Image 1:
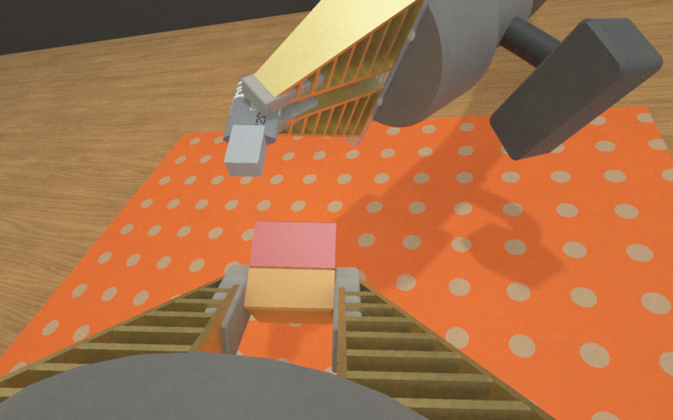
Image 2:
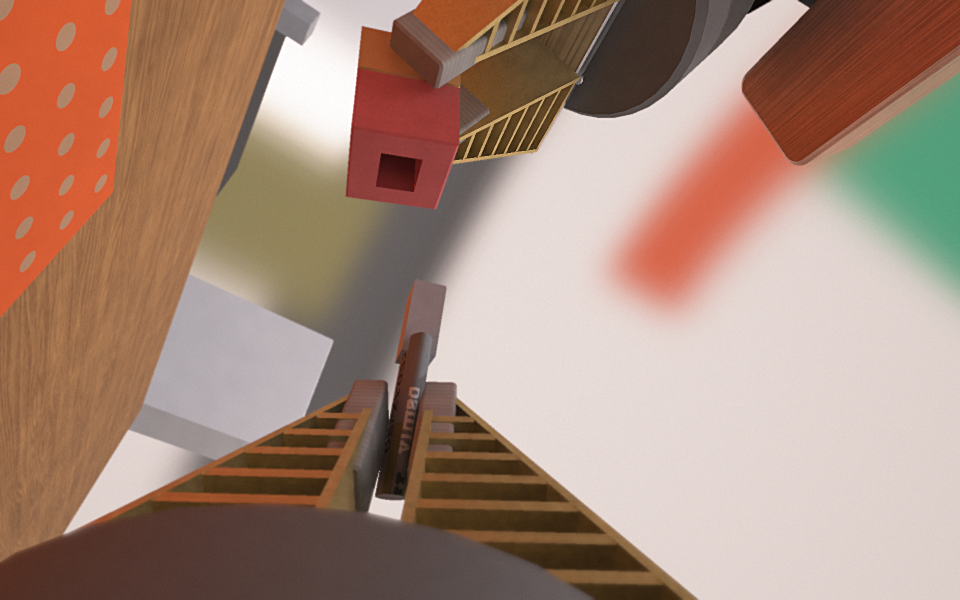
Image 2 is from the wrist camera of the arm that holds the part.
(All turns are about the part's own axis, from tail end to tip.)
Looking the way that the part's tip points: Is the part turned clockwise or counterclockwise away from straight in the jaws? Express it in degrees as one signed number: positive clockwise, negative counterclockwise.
+14

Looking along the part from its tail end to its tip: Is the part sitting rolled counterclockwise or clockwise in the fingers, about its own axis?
Clockwise

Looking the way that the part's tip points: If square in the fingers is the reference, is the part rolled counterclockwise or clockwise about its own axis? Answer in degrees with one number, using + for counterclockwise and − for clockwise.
-14
